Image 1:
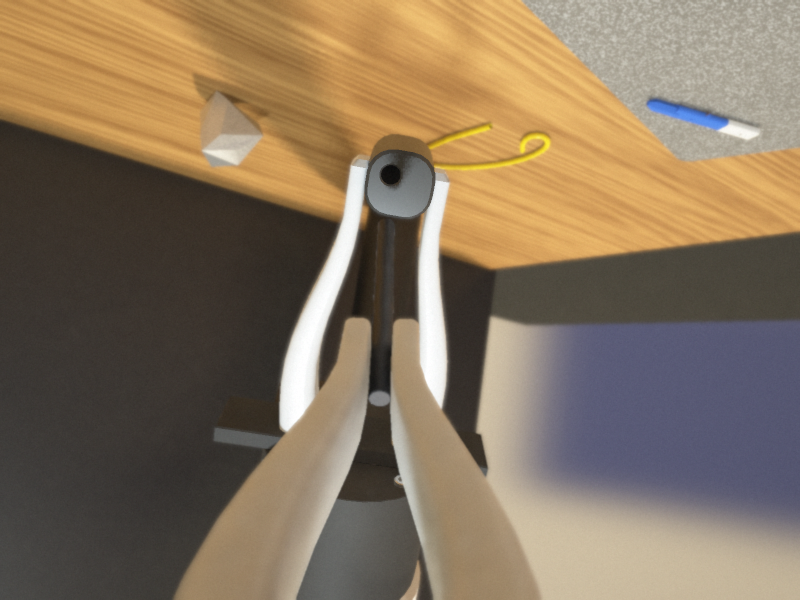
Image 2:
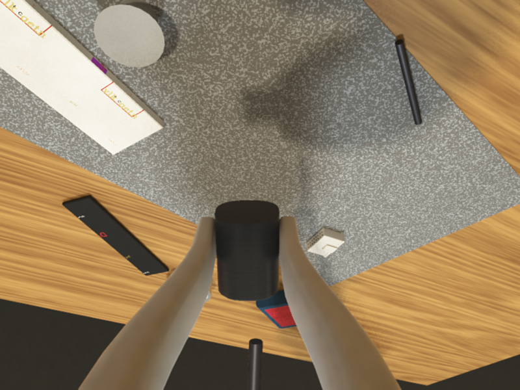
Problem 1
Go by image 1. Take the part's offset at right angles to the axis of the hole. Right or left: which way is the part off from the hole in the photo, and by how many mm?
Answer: Left, 1 mm

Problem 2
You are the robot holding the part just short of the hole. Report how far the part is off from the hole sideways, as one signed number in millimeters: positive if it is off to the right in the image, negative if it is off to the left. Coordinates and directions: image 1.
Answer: -1 mm

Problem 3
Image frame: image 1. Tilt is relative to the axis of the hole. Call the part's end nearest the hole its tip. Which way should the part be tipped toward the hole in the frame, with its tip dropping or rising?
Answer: dropping

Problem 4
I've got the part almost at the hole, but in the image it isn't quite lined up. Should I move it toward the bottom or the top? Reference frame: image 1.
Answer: top

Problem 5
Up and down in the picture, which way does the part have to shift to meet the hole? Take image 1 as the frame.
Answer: Up

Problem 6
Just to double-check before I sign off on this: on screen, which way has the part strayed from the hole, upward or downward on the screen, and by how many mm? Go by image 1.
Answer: Downward, 9 mm
